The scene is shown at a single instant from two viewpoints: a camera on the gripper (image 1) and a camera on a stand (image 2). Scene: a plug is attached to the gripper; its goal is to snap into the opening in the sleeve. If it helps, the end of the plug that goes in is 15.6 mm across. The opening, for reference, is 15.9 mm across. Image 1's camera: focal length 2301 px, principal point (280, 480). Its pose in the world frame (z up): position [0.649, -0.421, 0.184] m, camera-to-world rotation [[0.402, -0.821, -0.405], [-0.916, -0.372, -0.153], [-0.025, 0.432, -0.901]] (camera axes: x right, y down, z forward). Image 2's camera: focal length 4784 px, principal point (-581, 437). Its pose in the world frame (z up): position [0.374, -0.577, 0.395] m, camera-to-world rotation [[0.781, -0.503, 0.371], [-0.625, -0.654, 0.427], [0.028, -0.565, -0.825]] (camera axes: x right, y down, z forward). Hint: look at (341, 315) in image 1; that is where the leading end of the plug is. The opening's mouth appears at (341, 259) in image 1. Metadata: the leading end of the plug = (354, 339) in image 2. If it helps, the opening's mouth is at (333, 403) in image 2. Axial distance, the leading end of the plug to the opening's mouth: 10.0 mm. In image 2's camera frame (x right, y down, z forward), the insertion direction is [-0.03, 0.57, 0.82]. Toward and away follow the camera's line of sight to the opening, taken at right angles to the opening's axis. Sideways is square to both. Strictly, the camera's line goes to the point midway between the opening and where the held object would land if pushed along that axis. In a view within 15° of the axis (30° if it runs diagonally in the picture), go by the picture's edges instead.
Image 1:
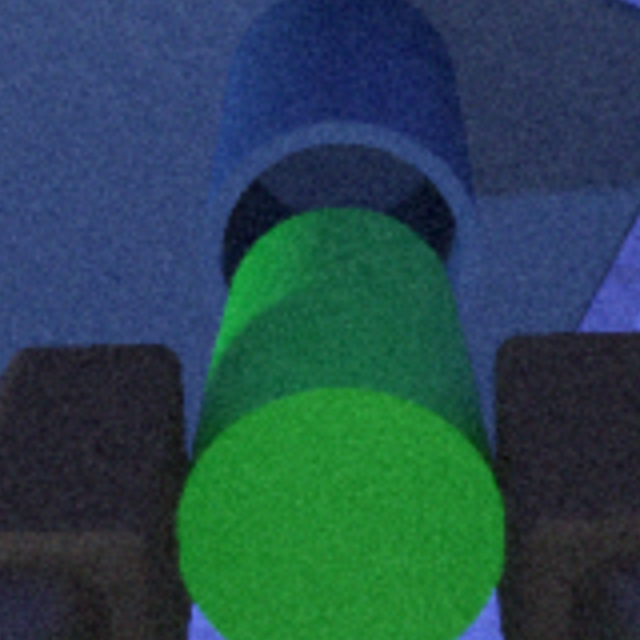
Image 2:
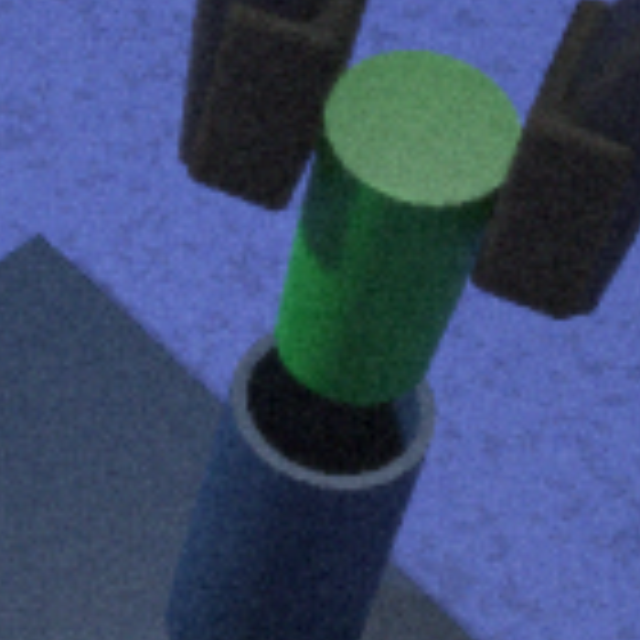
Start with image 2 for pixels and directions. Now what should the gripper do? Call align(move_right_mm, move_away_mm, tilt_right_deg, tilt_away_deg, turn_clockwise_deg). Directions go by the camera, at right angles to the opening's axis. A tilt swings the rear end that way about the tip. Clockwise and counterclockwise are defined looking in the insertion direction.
align(0.0, 0.0, 0, 0, 0)
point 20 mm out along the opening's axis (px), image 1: (341, 378)
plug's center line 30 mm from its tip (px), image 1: (341, 535)
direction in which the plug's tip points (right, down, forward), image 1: [0.02, -0.43, 0.90]
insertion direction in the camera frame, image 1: [0.03, -0.43, 0.90]
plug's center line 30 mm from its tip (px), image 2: (422, 130)
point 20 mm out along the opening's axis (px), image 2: (375, 272)
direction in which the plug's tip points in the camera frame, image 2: [-0.03, 0.57, 0.82]
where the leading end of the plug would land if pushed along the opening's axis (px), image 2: (333, 403)
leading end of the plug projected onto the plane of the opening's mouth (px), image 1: (341, 259)
